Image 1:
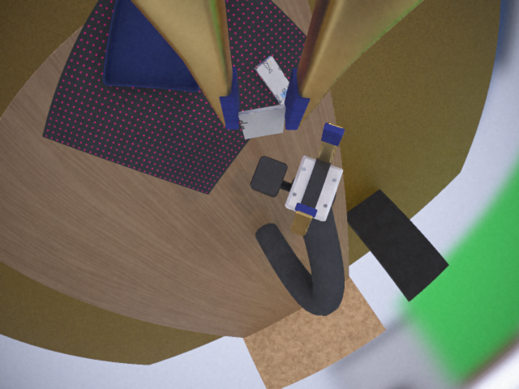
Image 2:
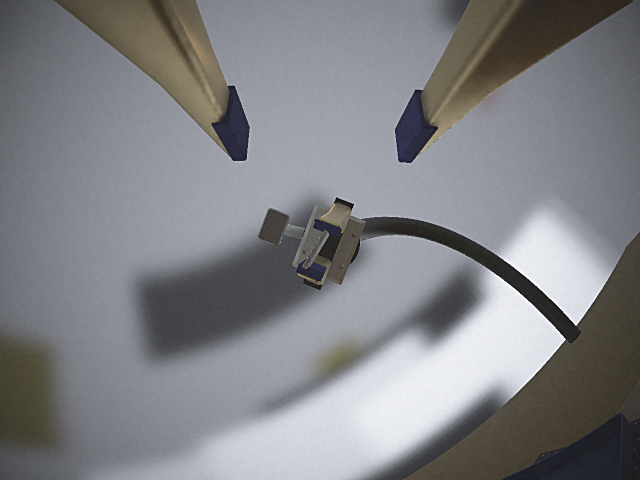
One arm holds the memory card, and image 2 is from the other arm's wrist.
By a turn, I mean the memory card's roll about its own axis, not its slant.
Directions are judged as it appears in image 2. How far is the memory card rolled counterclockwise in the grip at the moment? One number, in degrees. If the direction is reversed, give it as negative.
-10
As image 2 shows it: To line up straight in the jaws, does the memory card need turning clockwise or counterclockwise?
Counterclockwise
